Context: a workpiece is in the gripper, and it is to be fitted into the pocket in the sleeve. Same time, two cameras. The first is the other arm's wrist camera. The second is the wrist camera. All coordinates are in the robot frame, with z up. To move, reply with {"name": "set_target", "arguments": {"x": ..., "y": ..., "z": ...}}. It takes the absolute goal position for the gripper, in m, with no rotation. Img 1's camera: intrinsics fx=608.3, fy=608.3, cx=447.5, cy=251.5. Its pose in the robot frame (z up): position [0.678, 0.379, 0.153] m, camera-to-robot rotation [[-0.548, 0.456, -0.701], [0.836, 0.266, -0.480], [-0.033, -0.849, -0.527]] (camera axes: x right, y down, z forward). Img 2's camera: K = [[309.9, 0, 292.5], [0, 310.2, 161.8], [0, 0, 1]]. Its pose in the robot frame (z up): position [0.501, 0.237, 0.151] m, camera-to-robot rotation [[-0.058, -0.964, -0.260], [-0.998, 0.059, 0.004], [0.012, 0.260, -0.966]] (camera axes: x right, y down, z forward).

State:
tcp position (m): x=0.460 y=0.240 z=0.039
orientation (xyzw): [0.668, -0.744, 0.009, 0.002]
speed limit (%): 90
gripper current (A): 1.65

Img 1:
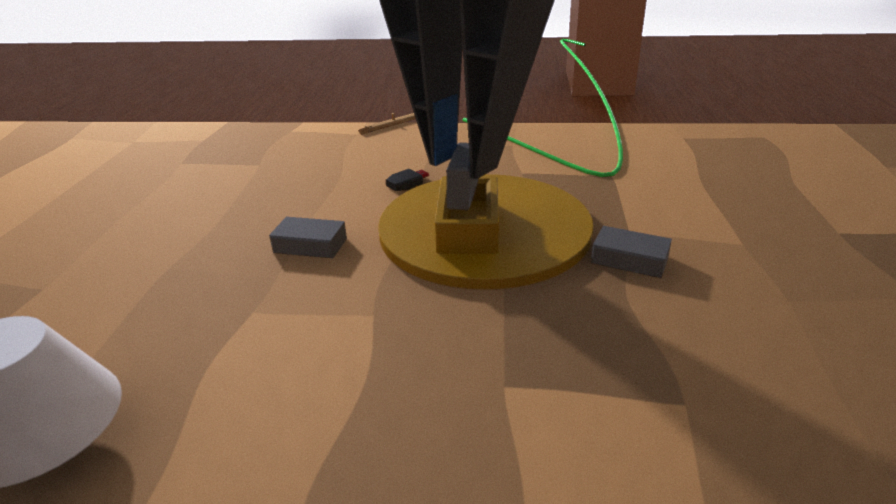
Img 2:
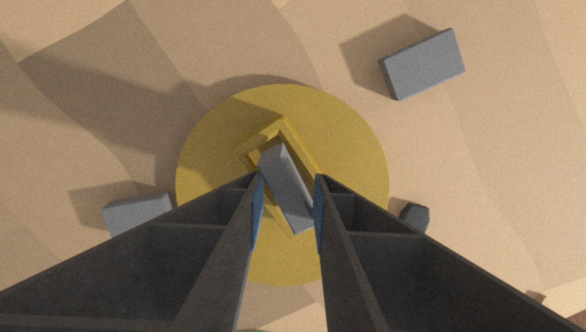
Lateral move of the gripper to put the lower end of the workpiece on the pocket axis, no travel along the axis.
{"name": "set_target", "arguments": {"x": 0.458, "y": 0.241, "z": 0.039}}
